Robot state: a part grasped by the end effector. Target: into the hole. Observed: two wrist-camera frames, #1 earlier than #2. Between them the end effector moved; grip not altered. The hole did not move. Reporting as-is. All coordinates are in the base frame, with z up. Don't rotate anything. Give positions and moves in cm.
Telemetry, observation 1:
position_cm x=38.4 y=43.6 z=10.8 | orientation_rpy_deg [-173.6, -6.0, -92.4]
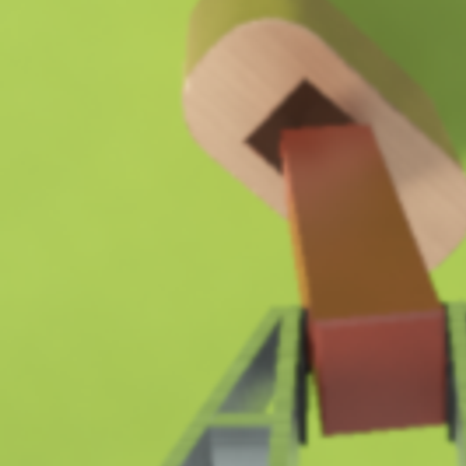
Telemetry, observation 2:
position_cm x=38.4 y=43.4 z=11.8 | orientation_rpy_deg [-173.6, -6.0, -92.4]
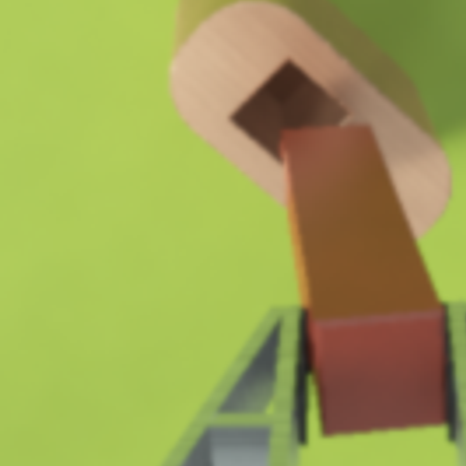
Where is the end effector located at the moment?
x=38.4 y=43.4 z=11.8

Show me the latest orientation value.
[-173.6, -6.0, -92.4]

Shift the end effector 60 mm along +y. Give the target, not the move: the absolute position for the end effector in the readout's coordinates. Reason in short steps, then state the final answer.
Now at x=38.4 y=43.4 z=11.8
Move by x=0.0 y=6.0 z=0.0
x: 38.4 + 0.0 = 38.4
y: 43.4 + 6.0 = 49.4
z: 11.8 + 0.0 = 11.8
So: x=38.4 y=49.4 z=11.8
